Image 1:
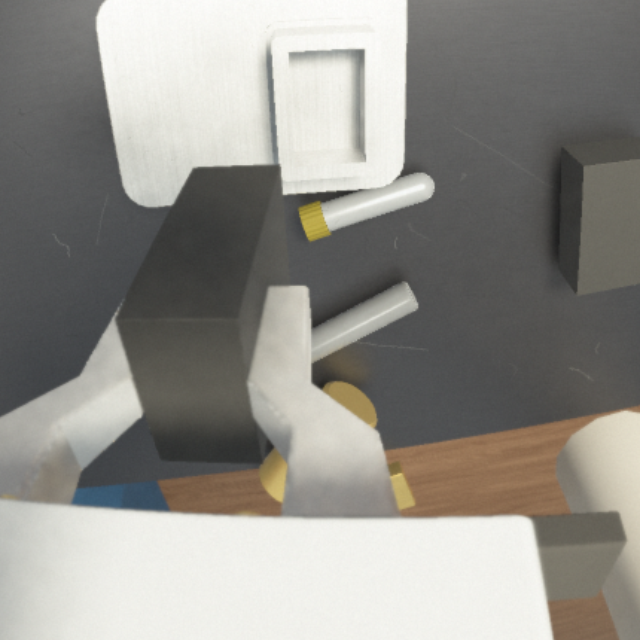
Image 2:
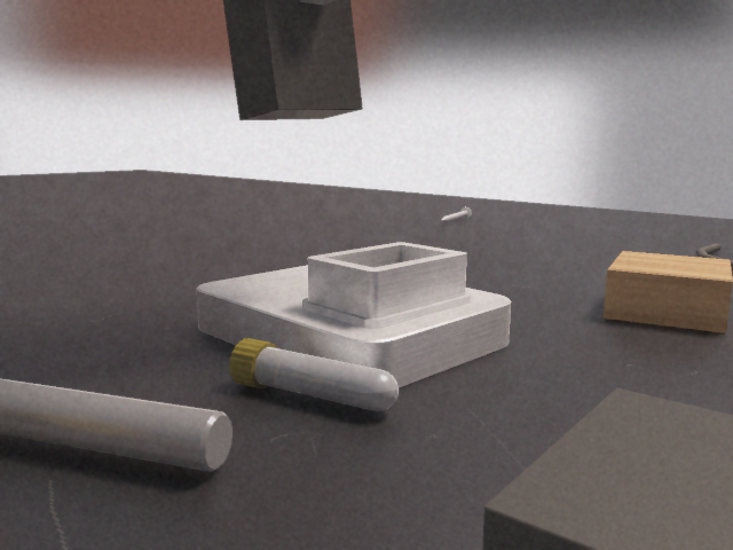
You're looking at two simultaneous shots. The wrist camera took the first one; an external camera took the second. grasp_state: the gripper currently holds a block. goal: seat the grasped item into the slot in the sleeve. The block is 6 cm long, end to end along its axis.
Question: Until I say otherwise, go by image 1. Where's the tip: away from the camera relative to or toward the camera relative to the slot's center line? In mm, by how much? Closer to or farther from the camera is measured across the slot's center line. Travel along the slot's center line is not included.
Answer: away, 15.0 mm
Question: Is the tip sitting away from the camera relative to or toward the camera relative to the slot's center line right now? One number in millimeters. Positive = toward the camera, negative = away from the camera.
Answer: -15.0
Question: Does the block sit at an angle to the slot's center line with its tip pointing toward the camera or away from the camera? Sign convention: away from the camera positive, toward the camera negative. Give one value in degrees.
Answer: -1
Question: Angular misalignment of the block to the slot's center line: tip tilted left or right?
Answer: right
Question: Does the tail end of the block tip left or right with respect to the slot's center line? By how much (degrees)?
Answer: left, 8°
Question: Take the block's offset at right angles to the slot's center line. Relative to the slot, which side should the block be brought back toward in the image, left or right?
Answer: Right
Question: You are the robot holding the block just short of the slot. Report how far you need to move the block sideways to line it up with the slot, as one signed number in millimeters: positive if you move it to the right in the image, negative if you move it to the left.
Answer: +26.8 mm
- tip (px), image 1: (244,230)
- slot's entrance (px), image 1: (328,108)
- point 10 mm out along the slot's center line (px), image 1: (331,118)
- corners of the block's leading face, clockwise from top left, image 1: (193,166), (280,163), (291,288), (213,289)
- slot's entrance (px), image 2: (389,255)
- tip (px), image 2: (302,115)
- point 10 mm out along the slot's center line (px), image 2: (389,226)
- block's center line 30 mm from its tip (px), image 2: (291,23)
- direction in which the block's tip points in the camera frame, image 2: [0.12, 0.99, 0.13]
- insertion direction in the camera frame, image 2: [-0.01, 0.98, 0.21]
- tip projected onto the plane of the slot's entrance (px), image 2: (304,250)
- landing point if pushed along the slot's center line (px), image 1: (247,162)
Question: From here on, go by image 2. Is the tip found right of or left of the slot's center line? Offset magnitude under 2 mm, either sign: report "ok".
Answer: left
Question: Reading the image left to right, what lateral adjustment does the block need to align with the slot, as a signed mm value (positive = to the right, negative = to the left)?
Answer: +29.5 mm
